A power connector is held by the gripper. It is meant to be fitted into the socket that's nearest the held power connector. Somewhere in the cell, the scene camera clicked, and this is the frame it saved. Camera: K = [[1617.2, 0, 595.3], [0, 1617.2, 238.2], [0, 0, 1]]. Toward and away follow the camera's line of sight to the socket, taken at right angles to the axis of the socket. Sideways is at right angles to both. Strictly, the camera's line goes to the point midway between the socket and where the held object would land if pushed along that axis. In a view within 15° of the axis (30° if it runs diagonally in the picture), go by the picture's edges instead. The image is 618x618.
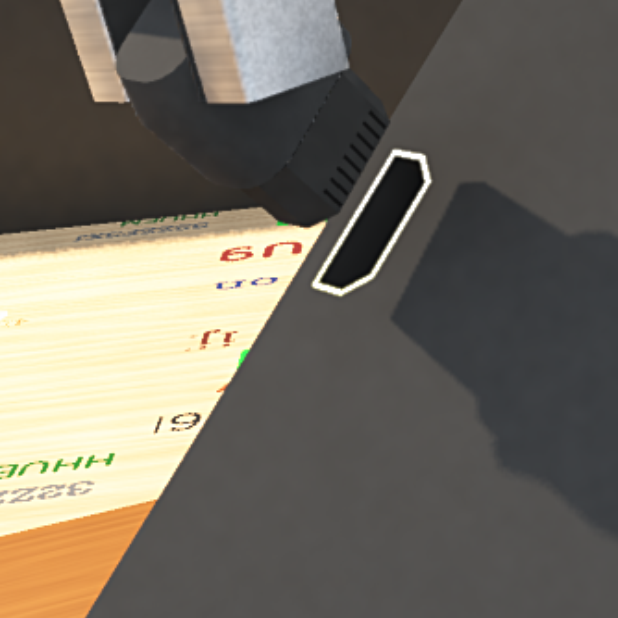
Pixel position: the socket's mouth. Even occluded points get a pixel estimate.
(377, 223)

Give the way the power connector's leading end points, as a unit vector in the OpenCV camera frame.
[0.46, 0.51, 0.73]

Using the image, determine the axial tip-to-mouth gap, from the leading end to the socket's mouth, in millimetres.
9.2 mm

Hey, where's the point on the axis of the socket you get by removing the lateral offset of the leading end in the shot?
(328, 184)

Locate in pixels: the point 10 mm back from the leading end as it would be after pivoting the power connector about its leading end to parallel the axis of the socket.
(284, 117)

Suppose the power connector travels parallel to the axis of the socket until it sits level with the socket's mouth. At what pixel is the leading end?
(390, 203)

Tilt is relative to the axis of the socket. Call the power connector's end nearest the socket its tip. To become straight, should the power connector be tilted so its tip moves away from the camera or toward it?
It should be tilted so its tip moves toward the camera.

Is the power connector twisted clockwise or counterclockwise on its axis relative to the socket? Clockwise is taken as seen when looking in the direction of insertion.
Counterclockwise
